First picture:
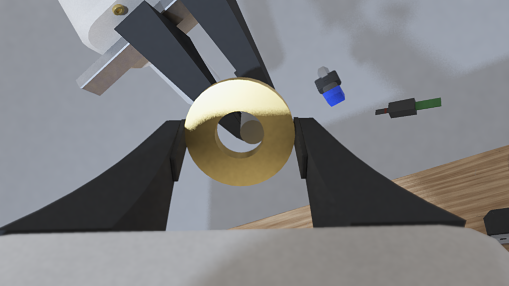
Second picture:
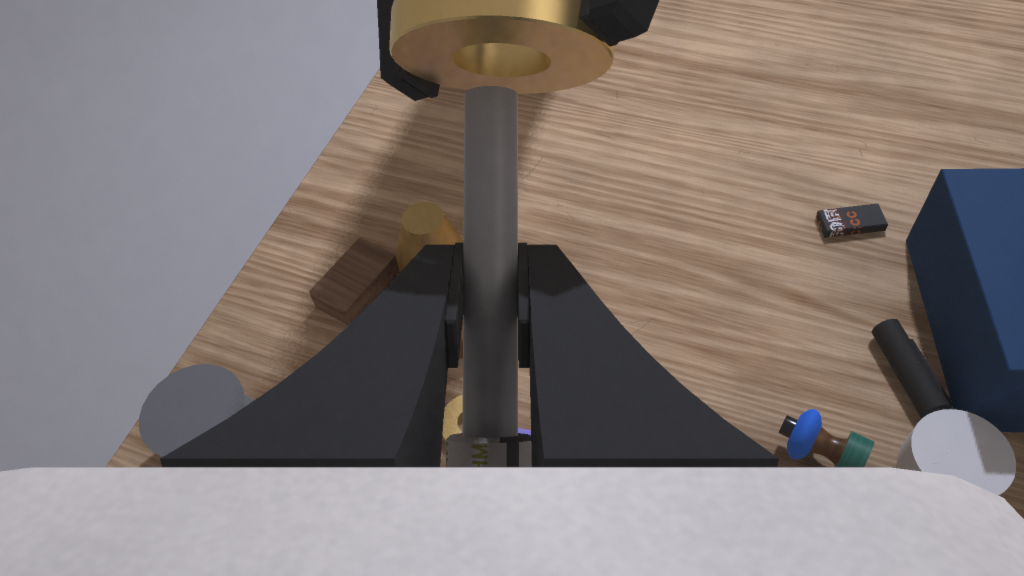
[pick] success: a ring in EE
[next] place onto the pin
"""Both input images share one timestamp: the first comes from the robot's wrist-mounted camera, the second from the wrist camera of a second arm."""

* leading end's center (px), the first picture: (240, 129)
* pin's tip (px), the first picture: (252, 132)
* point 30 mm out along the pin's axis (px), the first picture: (253, 163)
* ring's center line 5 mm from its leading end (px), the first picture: (239, 134)
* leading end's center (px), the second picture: (501, 61)
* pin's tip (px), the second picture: (491, 94)
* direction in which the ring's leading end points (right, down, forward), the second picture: [-0.04, 1.00, -0.07]
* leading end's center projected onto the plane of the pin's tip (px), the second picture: (501, 86)
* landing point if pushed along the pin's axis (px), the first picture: (241, 126)
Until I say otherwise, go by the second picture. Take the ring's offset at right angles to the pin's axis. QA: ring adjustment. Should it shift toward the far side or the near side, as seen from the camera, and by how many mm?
Far side, 3.9 mm
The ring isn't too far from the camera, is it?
No, it isn't.
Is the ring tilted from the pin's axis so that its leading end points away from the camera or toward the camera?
away
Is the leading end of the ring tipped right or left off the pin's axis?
left
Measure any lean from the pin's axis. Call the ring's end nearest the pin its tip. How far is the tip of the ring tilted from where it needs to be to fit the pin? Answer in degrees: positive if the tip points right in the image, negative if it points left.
-2.3°
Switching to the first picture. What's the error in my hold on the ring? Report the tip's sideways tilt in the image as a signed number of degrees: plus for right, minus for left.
3.0°
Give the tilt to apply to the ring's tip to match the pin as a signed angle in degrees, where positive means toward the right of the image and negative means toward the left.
-3.0°
